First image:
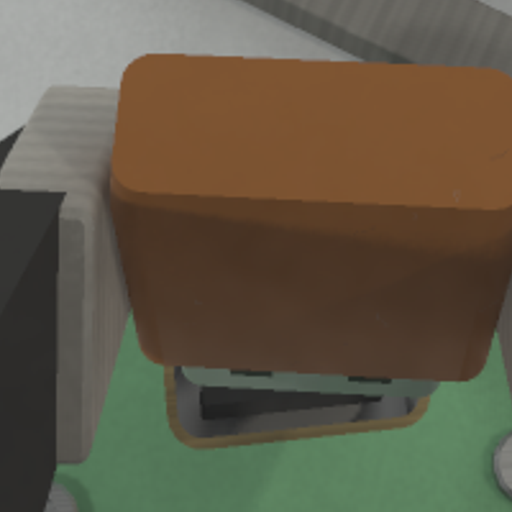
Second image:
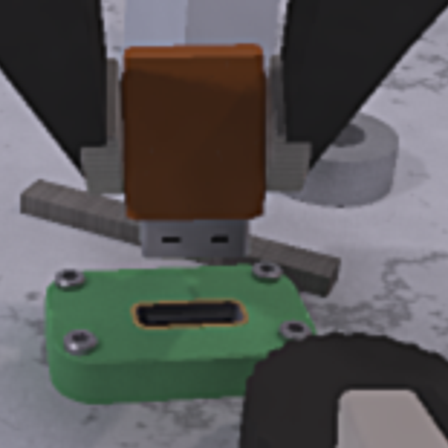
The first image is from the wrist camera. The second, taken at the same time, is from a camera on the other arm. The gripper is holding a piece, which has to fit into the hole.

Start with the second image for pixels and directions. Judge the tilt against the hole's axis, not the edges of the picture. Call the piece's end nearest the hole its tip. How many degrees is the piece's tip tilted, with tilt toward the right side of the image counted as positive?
5°
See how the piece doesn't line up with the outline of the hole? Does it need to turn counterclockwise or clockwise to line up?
counterclockwise
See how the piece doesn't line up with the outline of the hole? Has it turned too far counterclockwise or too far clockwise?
clockwise
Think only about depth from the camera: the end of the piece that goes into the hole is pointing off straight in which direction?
Toward the camera
